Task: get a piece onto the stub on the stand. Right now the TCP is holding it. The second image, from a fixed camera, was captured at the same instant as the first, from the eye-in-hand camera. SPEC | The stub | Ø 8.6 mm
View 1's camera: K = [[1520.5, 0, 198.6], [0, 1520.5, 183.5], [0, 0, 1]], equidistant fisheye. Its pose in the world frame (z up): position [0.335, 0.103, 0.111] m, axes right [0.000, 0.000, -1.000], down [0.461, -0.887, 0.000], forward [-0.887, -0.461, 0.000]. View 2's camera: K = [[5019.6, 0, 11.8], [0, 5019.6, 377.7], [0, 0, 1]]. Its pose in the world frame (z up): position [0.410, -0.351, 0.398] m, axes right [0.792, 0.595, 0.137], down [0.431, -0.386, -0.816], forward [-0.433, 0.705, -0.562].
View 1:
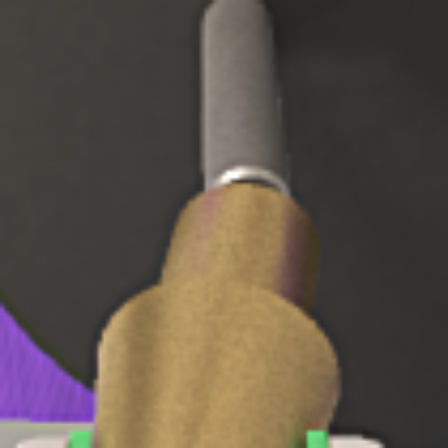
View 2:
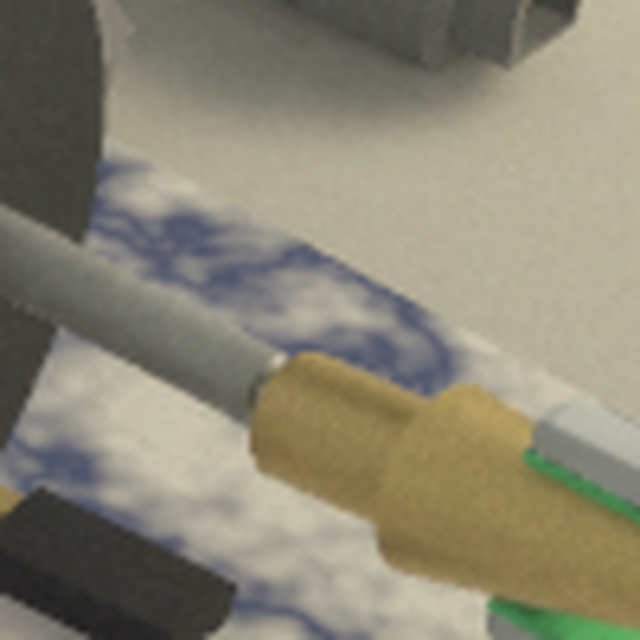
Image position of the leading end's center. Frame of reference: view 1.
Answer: (247, 243)

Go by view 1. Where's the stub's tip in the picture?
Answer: (248, 210)

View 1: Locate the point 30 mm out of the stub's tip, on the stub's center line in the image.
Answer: (259, 389)

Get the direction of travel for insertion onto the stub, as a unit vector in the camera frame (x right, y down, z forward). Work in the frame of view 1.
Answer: [0.00, -0.46, 0.89]

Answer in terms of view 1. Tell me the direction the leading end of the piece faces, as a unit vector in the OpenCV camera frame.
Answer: [0.15, -0.55, 0.82]

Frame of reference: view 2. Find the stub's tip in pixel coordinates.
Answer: (272, 393)

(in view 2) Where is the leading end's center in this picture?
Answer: (291, 413)

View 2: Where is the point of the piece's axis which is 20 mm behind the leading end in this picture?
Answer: (443, 481)

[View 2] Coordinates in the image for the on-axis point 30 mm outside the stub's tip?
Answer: (512, 521)

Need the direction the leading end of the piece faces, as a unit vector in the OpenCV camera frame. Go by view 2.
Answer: [-0.74, -0.34, 0.58]

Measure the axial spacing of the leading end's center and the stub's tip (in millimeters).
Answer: 3.6

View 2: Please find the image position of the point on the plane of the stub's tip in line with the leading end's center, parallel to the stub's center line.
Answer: (263, 398)

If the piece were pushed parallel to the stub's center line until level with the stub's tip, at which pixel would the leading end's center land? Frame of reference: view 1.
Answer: (246, 225)

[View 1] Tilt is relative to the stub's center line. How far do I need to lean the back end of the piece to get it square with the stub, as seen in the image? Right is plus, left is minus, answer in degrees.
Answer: 9°

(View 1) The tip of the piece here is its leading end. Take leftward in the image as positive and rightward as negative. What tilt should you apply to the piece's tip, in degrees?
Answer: 9°

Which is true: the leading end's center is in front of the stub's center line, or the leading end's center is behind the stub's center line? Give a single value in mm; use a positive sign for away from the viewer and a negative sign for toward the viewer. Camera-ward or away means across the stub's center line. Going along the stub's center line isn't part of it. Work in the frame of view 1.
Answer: 1.7

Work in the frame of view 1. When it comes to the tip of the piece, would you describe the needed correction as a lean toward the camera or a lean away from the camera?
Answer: Away

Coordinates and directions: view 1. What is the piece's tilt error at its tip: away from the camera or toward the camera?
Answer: The tip is off by 5° toward the camera.

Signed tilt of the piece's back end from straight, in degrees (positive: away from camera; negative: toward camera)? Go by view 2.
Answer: -10°
